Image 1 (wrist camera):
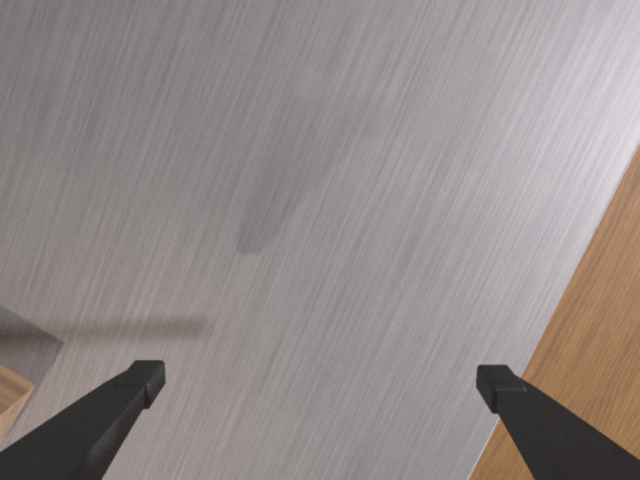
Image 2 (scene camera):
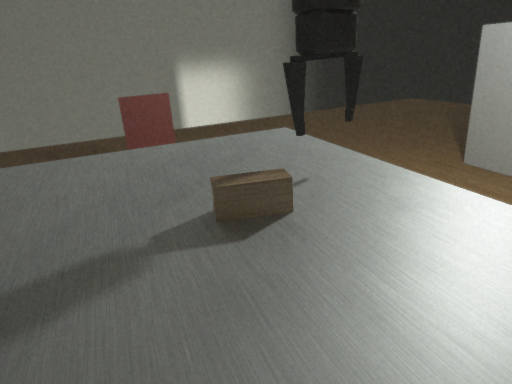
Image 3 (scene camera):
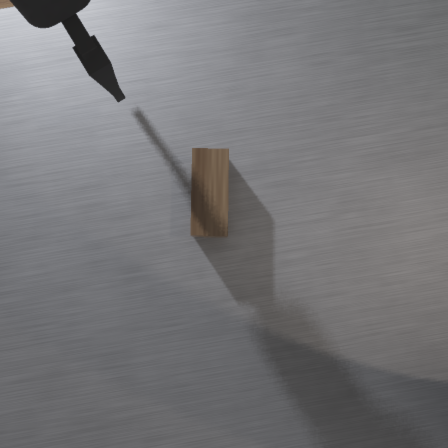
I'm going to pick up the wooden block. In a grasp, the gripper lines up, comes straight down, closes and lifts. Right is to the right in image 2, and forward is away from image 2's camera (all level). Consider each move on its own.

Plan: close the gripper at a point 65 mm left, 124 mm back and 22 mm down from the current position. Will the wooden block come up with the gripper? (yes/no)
no

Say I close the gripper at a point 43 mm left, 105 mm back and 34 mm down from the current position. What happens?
A finger catches its edge, and pushes it aside.

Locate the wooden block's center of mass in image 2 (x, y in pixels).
(251, 194)

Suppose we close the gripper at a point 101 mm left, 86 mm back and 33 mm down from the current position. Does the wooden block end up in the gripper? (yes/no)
no

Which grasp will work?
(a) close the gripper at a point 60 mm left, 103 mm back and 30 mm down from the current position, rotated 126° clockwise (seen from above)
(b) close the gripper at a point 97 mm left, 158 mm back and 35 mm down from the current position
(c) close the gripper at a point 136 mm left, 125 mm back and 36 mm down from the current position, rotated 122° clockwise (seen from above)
(a)

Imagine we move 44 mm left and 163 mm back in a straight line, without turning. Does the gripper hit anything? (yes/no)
no

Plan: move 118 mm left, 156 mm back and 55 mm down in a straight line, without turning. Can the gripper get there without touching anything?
No.

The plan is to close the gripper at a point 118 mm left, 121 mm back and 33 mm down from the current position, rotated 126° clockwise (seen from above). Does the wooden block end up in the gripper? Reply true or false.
true

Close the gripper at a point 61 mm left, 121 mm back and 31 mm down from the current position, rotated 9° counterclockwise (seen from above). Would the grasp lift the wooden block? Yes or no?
No

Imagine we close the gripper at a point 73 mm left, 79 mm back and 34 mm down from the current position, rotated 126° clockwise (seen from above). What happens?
A finger hits the wooden block on the way in.
